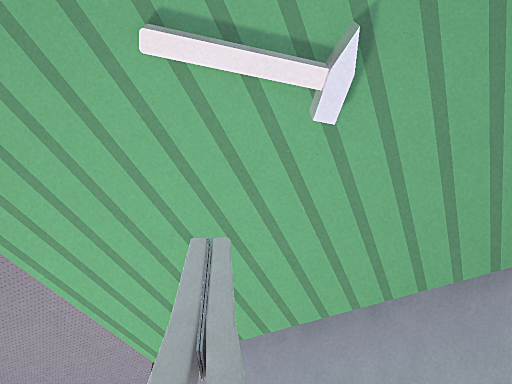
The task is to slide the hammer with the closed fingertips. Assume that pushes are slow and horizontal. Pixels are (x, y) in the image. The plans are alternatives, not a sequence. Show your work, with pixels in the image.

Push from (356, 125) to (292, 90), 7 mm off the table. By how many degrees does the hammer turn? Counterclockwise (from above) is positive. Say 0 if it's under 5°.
Center of mass: (323, 80)
Looking along the push, its line passes 20 mm left of the center of mass.
Pushing on the left turns it clockwise.
Answer: -61

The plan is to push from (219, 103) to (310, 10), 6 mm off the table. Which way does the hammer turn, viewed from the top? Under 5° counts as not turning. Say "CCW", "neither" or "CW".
Center of mass: (323, 80)
Looking along the push, its line passes 48 mm left of the center of mass.
Pushing on the left turns it clockwise.
Answer: CW

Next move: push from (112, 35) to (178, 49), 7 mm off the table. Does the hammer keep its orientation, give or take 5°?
Center of mass: (323, 80)
Looking along the push, its line passes 1 mm right of the center of mass.
That leaves almost no lever to turn it.
Answer: Yes

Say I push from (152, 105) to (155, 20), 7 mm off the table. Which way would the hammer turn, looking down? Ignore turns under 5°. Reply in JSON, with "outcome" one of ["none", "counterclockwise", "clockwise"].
Center of mass: (323, 80)
Looking along the push, its line passes 138 mm left of the center of mass.
Pushing on the left turns it clockwise.
Answer: {"outcome": "clockwise"}

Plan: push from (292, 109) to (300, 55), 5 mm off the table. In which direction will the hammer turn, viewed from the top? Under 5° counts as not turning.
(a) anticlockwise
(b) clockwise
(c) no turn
Center of mass: (323, 80)
Looking along the push, its line passes 22 mm left of the center of mass.
Pushing on the left turns it clockwise.
Answer: b
